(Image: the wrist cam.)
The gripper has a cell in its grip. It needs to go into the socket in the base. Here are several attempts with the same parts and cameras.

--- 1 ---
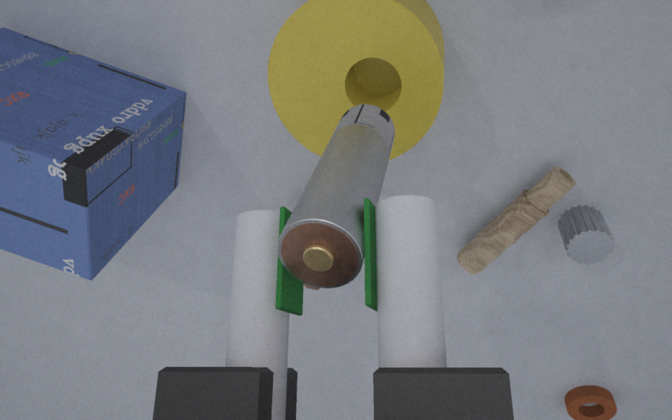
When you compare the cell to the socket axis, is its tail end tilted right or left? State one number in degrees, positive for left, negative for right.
+1

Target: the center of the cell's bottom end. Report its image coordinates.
(366, 131)

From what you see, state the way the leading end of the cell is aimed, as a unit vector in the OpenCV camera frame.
[0.20, -0.54, 0.82]

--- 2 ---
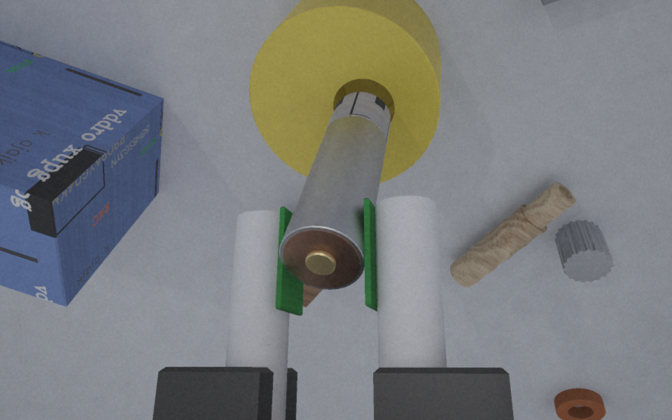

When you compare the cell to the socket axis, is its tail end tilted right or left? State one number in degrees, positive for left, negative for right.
0

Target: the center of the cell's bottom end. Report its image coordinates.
(361, 118)

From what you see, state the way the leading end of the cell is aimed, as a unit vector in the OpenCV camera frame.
[0.17, -0.61, 0.77]

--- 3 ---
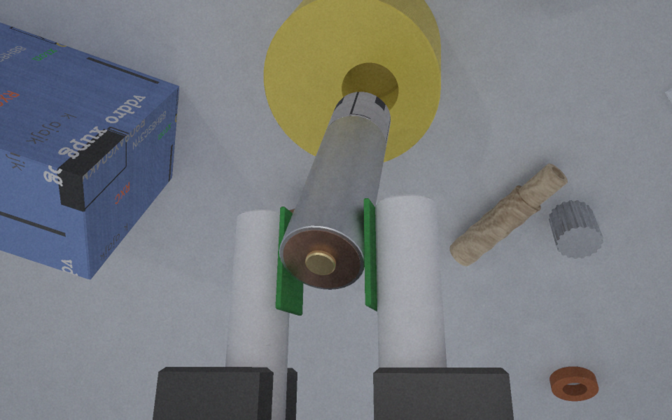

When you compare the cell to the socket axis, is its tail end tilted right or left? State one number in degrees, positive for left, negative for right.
0

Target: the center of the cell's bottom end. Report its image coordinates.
(361, 118)

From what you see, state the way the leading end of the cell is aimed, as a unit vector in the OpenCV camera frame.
[0.17, -0.61, 0.77]

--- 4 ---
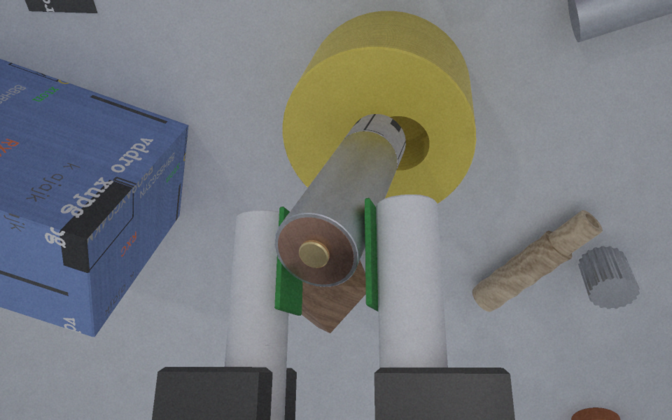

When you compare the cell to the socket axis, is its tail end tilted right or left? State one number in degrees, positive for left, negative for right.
+7

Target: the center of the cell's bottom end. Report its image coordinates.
(377, 141)

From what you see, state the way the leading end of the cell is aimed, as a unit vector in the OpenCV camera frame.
[0.27, -0.48, 0.83]
